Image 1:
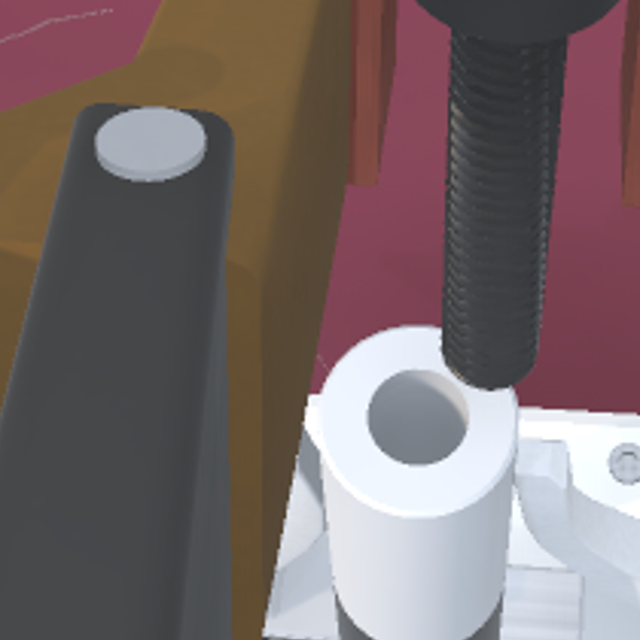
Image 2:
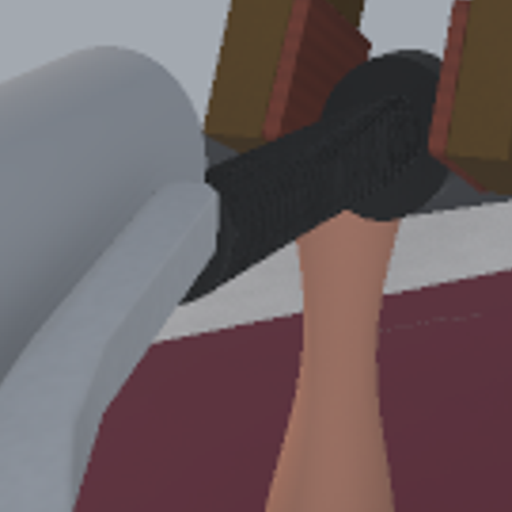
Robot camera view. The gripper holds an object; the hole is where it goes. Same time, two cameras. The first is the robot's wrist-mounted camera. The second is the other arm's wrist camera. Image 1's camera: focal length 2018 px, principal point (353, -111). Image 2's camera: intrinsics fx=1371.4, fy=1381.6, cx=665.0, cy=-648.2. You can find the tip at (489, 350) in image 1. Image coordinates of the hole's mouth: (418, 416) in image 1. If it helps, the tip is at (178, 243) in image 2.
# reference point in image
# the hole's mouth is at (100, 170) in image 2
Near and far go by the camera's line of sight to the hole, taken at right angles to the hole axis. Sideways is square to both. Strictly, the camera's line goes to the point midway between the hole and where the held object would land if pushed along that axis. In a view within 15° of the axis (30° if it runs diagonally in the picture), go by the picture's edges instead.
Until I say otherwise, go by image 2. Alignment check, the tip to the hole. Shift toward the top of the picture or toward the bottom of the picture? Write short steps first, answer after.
Tip at (178, 243), hole at (100, 170)
Gap along the axis ≈ 2.7 mm
Pushed straight in, it lands at (160, 257)
Its miss has a component of 108.1 px toward the bottom of the picture
Scale that way ≈ 14.97 px/mm
Offset = 108.1 / 14.97 = 7.2 mm
Answer: Up

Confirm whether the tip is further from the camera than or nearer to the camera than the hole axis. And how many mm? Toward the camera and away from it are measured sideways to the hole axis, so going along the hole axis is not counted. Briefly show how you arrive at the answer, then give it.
Image 2: tip at (178, 243), hole at (100, 170)
Image 1: tip at (489, 350), hole at (418, 416)
Let g be the gap along the axis, d the offset away from image 2's camera, and s the offset downward in image 2
s ≈ 7.2 mm
In image 2 it looks 3.0 mm out along the axis: 0.52 g - 0.86 d + 0.05 s = 3.0
In image 1 it looks 5.2 mm out along the axis: 0.39 g + 0.6 d + 0.7 s = 5.2
Solving: g = 2.7 mm, d = -1.5 mm
Answer: Nearer, 1.5 mm

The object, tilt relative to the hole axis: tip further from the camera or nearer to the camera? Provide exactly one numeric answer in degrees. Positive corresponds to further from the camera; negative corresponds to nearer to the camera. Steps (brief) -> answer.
Tip at (178, 243)
50 mm back along its center line: (392, 133)
If it were straight, that would be at (397, 74)
The difference has a component of 30.9 px further from the camera
At about 9.53 px/mm, that's 30.9 / 9.53 = 3.2 mm
Its rear end leans asin(3.2 / 50) = 4° that way, so its tip points nearer to the camera
Answer: -4

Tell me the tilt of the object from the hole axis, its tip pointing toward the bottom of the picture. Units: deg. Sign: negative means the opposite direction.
-5
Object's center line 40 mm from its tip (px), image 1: (509, 33)
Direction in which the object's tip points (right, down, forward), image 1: [0.02, 0.69, 0.72]
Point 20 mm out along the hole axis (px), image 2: (222, 97)
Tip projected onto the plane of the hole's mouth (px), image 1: (488, 364)
